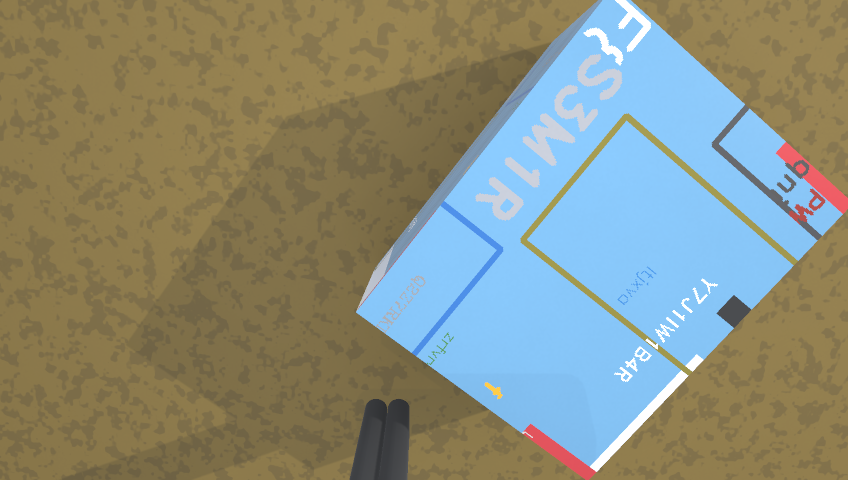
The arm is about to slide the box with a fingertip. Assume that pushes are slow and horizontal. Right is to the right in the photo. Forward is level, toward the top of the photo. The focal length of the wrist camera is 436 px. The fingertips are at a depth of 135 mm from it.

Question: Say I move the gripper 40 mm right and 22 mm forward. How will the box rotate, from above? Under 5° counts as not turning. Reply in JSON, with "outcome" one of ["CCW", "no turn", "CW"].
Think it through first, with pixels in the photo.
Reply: The push goes from (387, 415) to (521, 349).
In the photo, it goes mostly right.
The center of mass is at (568, 241). Projected to the push's height, it's at (561, 237).
The push's line passes below the center of mass.
Pushing right, below the center of mass, turns it counterclockwise.
Answer: {"outcome": "CCW"}

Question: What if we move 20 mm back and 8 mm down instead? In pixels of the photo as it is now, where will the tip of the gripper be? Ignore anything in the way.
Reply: (390, 458)
